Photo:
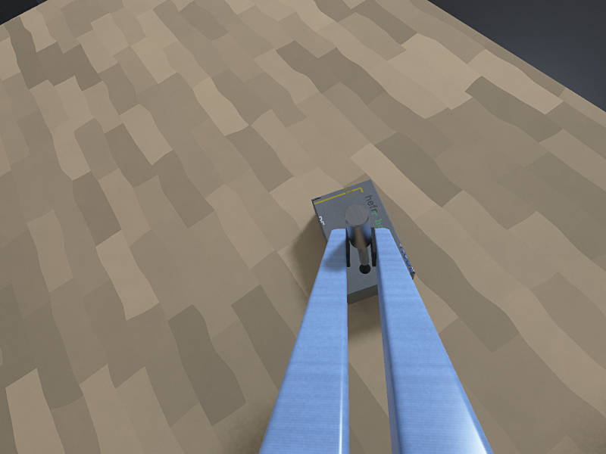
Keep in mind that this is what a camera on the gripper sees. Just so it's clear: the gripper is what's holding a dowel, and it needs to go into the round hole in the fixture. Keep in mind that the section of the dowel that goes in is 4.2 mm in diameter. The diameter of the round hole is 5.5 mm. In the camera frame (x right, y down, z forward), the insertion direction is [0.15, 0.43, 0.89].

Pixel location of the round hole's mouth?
(364, 268)
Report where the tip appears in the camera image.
(364, 261)
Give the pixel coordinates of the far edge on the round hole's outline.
(364, 263)
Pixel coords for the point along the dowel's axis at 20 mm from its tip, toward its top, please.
(361, 244)
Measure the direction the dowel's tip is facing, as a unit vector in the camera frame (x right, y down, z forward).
[0.20, 0.42, 0.89]
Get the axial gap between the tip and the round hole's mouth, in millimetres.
11.8
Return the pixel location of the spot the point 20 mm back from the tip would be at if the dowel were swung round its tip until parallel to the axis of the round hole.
(364, 243)
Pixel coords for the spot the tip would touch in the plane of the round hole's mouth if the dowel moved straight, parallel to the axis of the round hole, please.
(364, 269)
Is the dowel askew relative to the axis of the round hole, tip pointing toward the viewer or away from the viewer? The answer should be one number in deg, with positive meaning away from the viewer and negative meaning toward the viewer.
0.6
